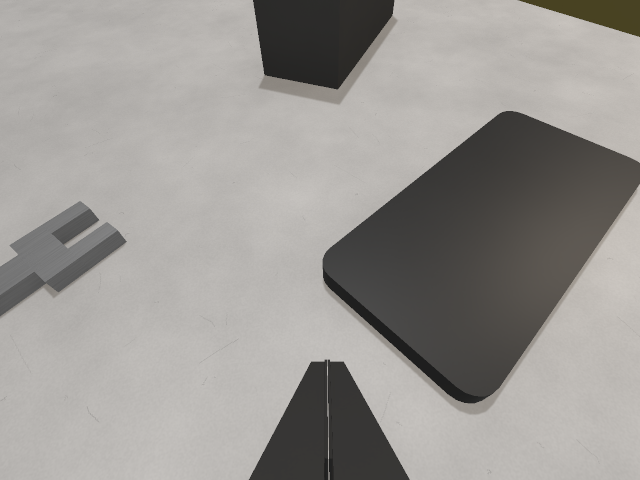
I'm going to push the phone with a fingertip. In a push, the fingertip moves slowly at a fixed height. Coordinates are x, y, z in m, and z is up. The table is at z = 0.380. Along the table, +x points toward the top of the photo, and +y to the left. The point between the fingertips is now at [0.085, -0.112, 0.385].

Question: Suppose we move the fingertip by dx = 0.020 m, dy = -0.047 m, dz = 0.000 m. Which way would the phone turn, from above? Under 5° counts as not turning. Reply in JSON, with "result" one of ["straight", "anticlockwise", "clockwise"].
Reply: {"result": "anticlockwise"}

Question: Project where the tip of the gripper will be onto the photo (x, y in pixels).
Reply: [458, 315]

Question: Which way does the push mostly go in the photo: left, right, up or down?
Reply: right

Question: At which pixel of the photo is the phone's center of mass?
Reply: [495, 216]

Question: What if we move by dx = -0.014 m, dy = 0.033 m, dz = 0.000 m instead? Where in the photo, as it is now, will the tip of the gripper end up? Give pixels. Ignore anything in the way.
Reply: [216, 425]

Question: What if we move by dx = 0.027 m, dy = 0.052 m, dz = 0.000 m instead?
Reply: [189, 300]
